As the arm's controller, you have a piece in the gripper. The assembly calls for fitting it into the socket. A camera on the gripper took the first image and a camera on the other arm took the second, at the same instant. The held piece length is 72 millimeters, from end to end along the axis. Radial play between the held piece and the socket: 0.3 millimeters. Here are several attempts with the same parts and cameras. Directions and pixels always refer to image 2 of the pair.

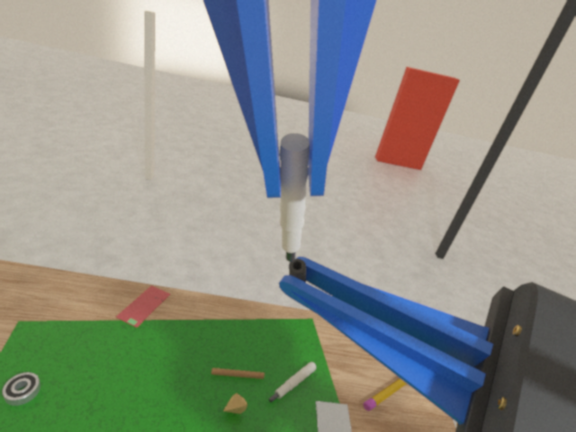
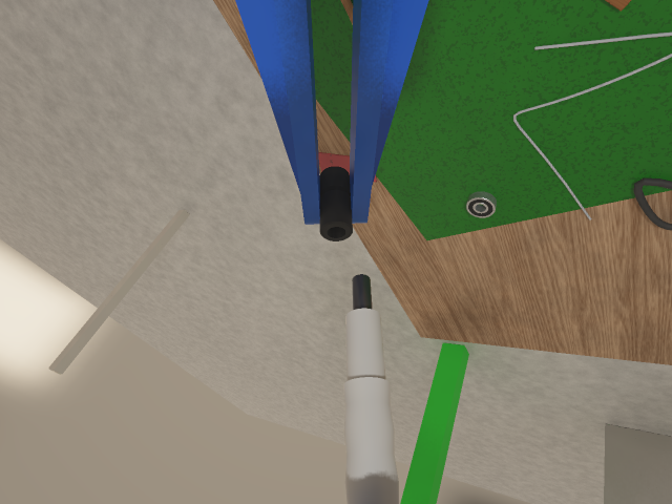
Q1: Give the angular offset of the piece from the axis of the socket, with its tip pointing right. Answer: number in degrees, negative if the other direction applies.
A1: 1
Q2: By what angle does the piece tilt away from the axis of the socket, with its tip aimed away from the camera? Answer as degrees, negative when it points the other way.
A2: 3

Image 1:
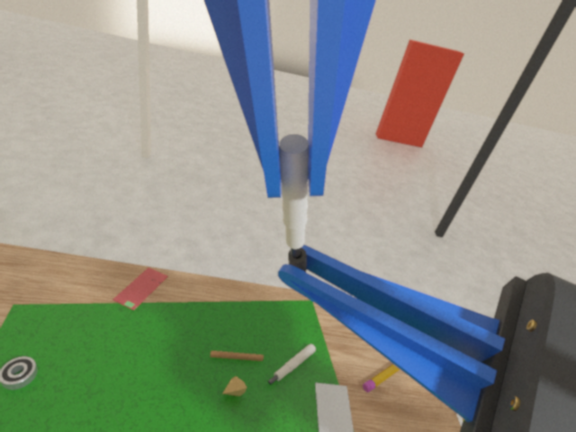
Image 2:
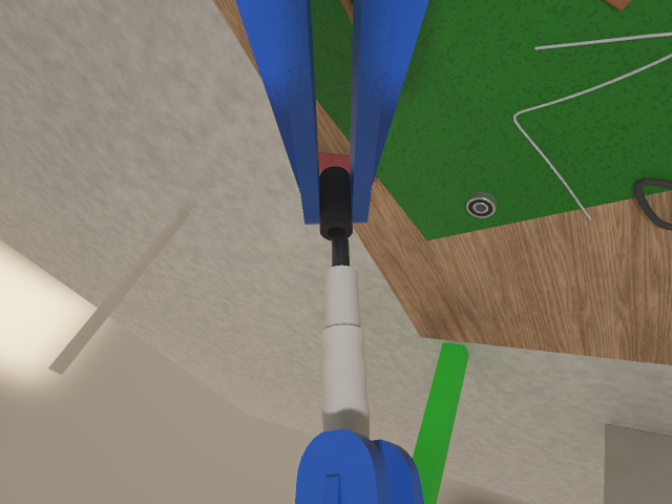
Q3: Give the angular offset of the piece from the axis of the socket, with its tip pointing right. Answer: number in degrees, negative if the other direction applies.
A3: 0
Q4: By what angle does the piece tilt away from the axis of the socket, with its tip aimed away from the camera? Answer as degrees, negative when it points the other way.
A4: 0

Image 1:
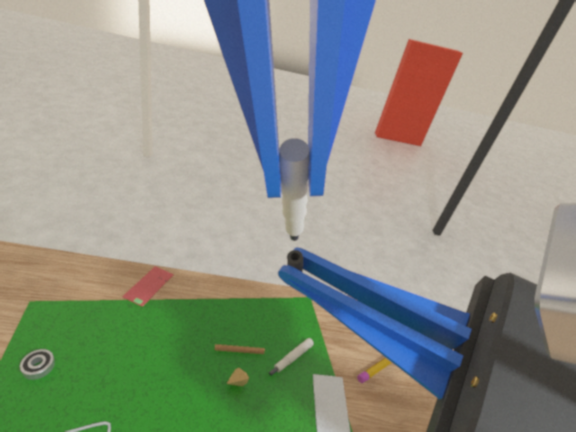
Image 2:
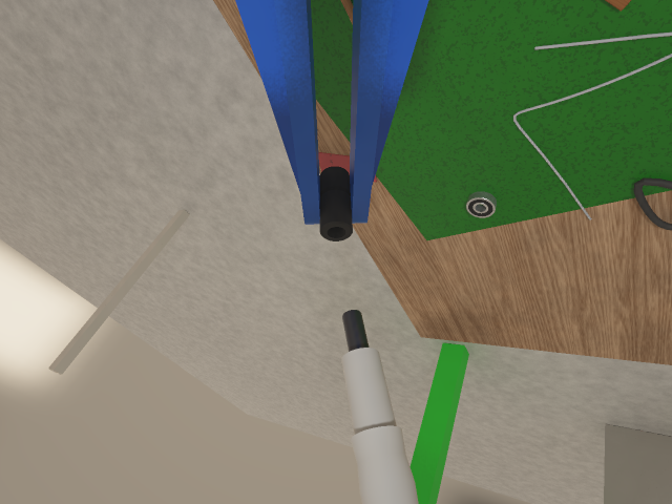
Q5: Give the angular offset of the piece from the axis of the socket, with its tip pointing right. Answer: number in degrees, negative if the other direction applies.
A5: -8
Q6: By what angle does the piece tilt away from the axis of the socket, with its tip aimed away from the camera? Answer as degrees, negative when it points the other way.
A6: 5

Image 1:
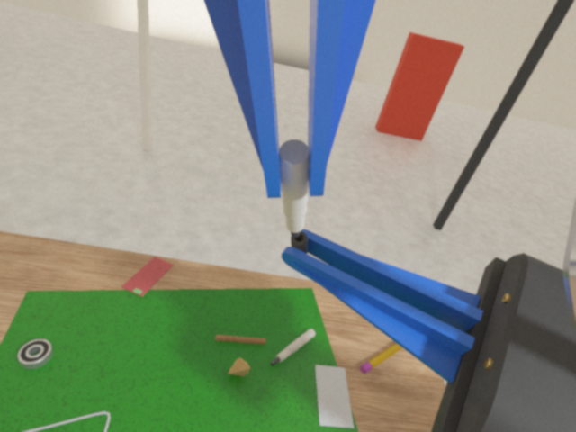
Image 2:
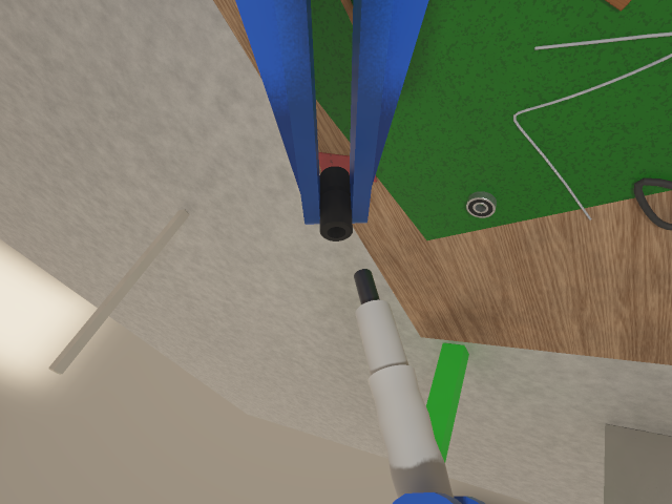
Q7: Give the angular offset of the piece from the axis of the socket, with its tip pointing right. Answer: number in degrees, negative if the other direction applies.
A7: -9
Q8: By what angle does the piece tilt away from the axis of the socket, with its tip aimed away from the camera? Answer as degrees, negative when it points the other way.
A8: 6
